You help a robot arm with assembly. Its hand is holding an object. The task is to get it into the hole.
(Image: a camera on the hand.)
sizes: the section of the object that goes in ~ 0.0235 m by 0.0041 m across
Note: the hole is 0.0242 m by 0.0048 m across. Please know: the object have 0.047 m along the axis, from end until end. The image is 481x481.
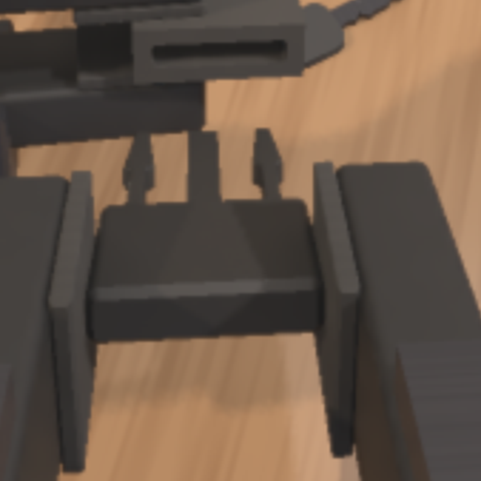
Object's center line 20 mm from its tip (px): (204, 202)
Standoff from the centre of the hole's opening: 24 mm
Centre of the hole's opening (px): (219, 54)
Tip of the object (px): (203, 141)
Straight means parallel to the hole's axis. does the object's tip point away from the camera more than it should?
yes
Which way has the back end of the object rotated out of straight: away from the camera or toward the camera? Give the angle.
Toward the camera, 13°
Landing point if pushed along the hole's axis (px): (197, 56)
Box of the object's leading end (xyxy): [134, 127, 270, 156]
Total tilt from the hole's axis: 13°
